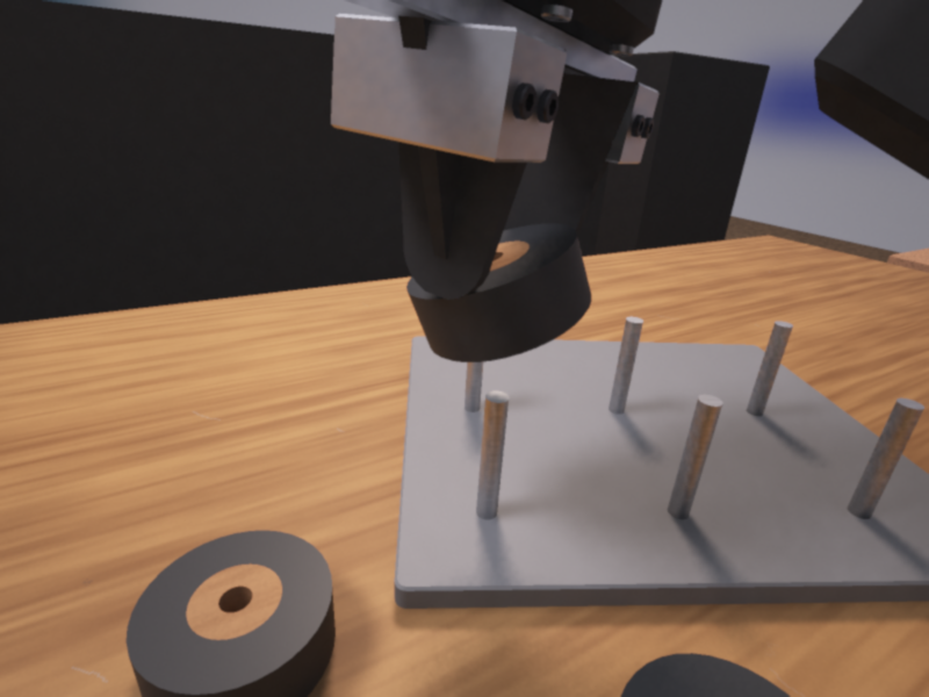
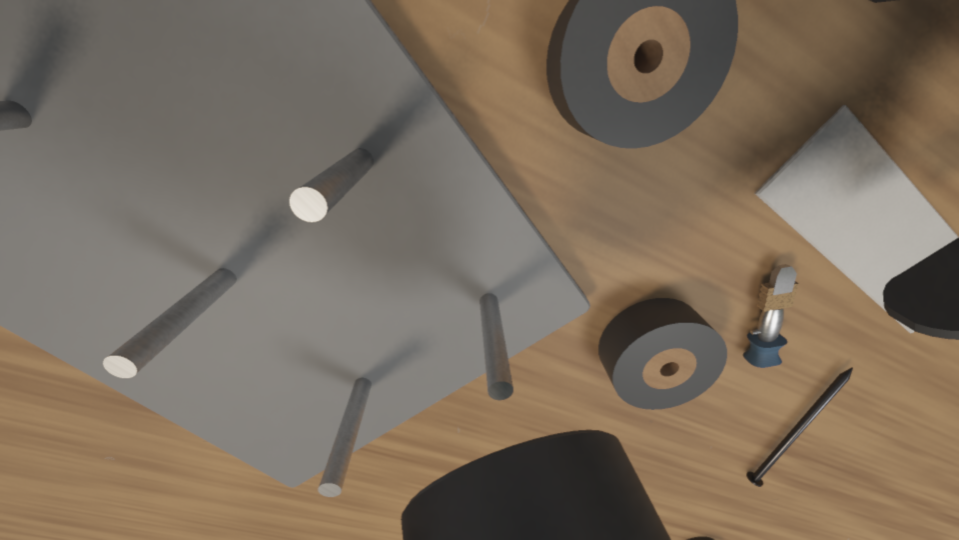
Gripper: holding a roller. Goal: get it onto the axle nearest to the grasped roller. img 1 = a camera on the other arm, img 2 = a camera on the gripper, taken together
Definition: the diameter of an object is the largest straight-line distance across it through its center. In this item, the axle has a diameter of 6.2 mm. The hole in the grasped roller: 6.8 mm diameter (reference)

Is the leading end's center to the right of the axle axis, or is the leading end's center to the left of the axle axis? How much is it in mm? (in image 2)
0.2 mm right
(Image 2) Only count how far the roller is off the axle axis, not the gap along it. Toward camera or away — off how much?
1.2 mm toward the camera.
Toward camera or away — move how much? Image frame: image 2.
1.2 mm away from the camera.
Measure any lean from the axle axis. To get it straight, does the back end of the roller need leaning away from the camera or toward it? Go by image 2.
Toward the camera
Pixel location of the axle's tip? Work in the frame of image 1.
(497, 396)
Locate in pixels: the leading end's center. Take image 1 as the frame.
(508, 319)
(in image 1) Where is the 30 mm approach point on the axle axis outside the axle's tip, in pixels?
(507, 287)
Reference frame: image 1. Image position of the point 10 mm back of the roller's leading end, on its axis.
(496, 281)
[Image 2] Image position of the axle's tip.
(500, 390)
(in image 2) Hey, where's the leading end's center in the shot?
(513, 480)
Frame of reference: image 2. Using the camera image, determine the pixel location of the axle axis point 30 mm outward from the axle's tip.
(519, 531)
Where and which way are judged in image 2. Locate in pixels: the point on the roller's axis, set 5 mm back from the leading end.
(523, 511)
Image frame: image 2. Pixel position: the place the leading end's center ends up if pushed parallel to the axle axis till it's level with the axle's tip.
(500, 387)
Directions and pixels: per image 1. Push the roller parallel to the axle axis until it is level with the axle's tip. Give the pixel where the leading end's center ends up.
(501, 398)
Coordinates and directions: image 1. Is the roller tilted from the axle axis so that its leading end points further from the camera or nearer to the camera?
Further
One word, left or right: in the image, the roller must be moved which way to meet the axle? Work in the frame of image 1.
left
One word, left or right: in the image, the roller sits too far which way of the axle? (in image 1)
right
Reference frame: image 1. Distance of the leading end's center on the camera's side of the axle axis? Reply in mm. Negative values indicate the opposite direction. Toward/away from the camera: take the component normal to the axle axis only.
0.6
